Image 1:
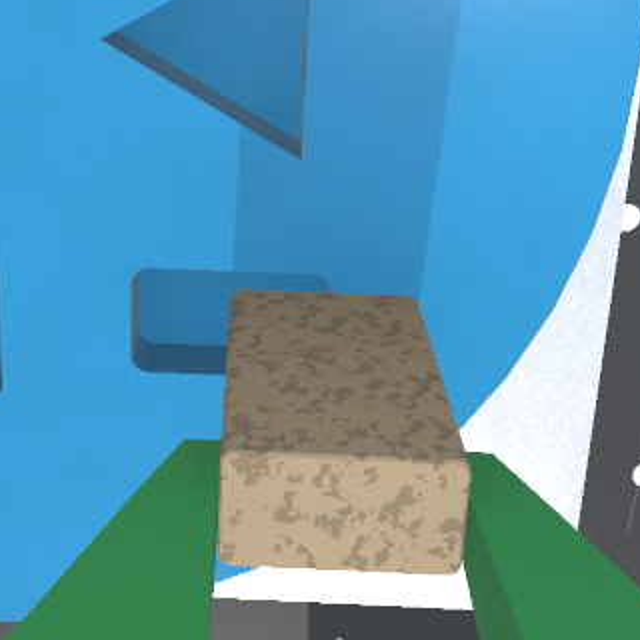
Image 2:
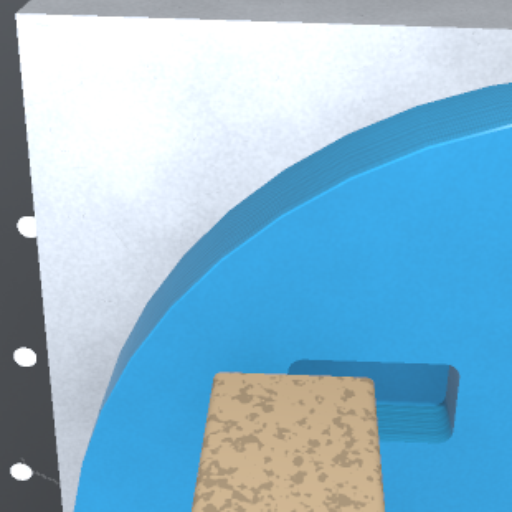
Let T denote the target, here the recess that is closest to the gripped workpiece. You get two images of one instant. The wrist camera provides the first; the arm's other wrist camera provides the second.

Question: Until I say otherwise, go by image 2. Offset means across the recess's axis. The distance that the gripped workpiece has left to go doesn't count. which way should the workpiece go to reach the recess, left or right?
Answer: right
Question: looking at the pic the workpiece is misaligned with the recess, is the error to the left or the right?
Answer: to the left
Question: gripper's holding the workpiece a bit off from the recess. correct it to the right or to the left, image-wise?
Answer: to the right
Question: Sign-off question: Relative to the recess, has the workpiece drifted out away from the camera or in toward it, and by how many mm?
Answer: In toward the camera, 1.1 mm
